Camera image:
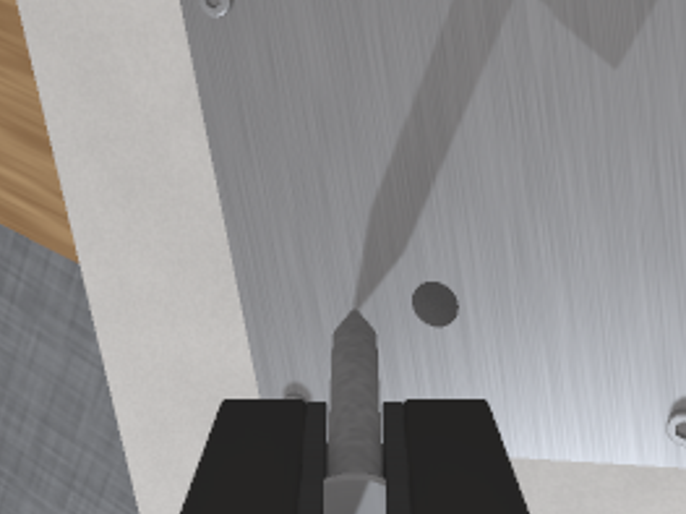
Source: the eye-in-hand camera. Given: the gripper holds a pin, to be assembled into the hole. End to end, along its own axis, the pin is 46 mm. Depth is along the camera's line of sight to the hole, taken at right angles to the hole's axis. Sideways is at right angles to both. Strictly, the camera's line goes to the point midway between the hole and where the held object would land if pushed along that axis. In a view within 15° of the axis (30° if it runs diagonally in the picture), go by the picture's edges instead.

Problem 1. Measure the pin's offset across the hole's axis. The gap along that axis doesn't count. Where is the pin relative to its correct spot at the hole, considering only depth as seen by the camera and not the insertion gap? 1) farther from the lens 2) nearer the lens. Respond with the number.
1
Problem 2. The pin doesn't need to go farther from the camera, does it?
No, it doesn't.
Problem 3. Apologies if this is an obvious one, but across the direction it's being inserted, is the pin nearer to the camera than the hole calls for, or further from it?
further
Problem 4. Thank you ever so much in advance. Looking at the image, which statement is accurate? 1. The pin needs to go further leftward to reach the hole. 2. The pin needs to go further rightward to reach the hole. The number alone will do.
2
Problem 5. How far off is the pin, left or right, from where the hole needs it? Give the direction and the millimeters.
6 mm left
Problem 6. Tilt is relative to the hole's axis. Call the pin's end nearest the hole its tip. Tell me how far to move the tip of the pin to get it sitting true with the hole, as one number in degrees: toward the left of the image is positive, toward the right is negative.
-18°
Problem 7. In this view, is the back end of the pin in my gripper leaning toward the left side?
No
